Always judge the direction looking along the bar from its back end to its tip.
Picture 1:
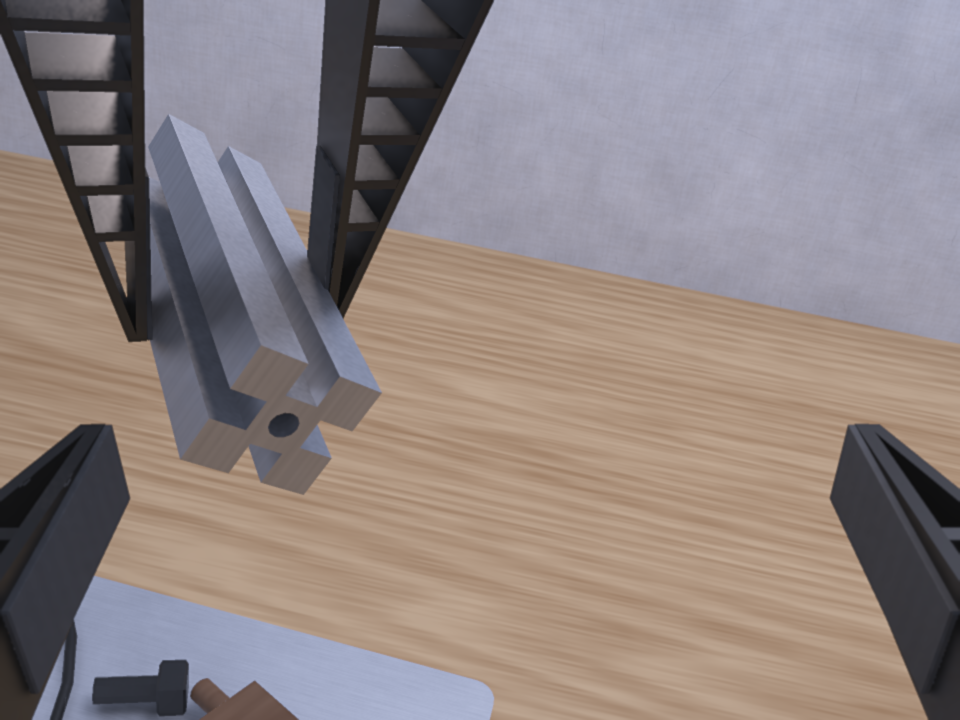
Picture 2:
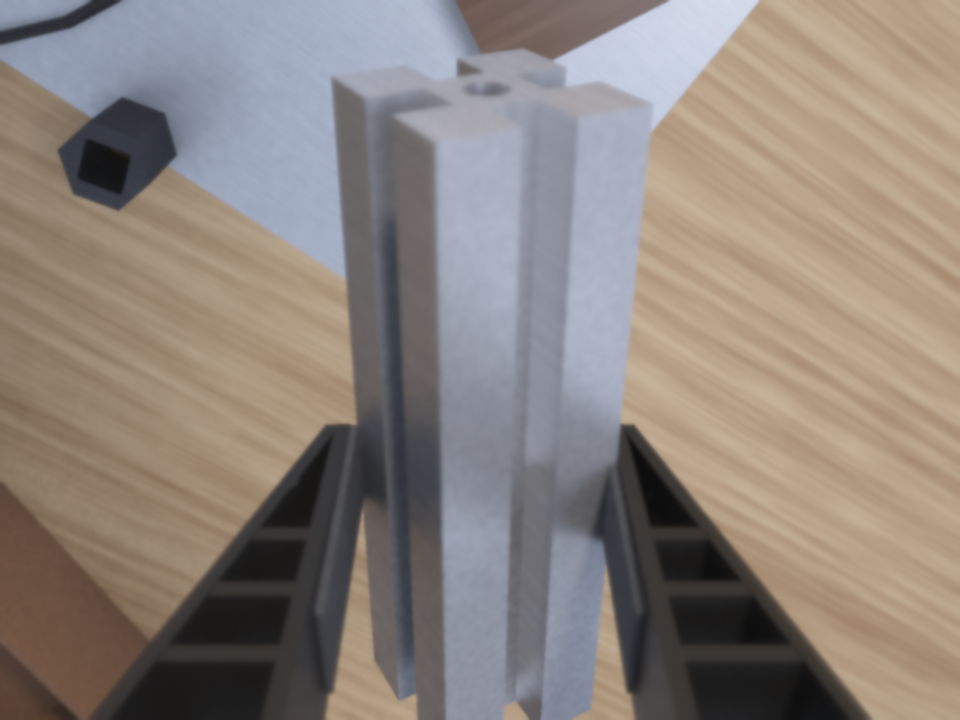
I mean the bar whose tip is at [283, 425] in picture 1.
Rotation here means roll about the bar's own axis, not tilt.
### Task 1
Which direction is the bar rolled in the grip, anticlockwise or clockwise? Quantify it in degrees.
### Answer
anticlockwise, 30°
